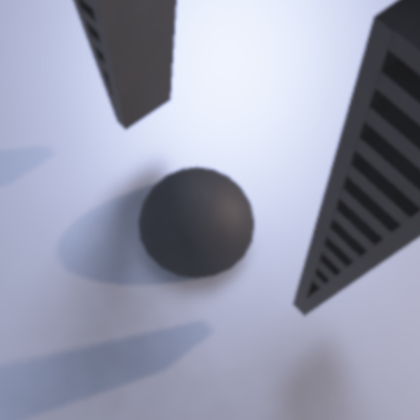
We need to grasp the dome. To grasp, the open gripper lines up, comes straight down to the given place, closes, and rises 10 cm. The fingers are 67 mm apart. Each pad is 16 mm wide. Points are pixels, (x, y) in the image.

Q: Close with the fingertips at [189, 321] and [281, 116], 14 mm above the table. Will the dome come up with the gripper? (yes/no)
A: no
